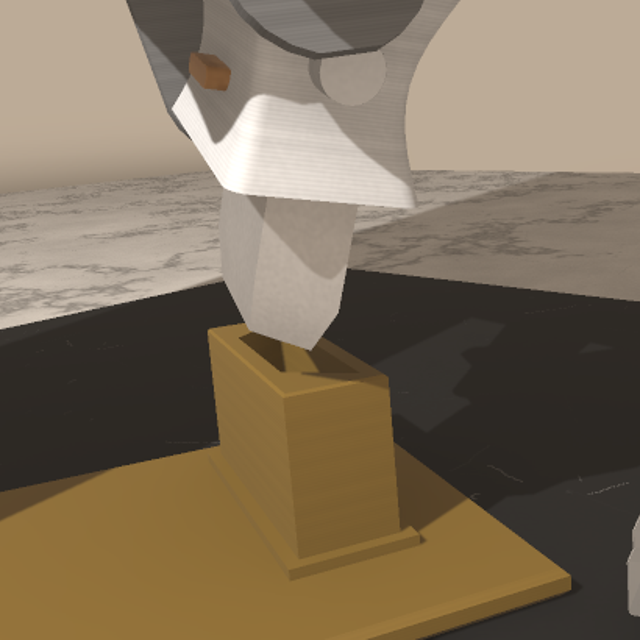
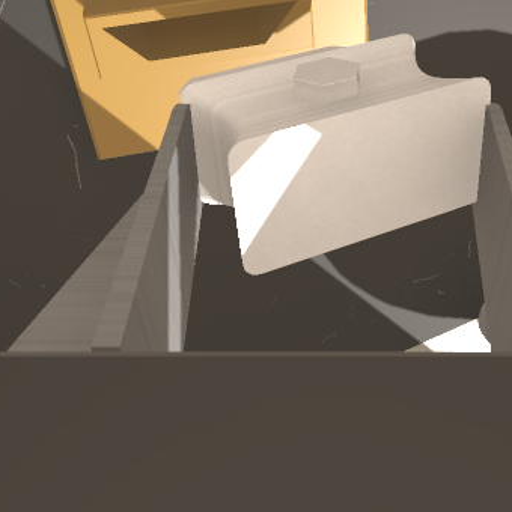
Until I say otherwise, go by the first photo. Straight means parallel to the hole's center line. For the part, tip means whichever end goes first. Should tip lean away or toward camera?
toward
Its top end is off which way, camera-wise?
Toward the camera.
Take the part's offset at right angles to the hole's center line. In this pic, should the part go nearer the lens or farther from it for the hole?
Farther
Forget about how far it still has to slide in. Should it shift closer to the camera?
No
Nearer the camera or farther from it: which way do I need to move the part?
Farther from it.
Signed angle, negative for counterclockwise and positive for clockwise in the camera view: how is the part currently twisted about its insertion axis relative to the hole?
2°
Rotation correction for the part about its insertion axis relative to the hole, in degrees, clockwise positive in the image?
-2
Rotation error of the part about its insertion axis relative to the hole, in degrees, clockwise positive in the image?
+2
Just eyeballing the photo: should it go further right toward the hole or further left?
It should go further right.
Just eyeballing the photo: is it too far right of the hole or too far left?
It's too far left.
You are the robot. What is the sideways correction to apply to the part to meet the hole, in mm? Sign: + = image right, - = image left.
+3.3 mm
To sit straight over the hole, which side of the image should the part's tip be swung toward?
Right
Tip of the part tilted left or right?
Left
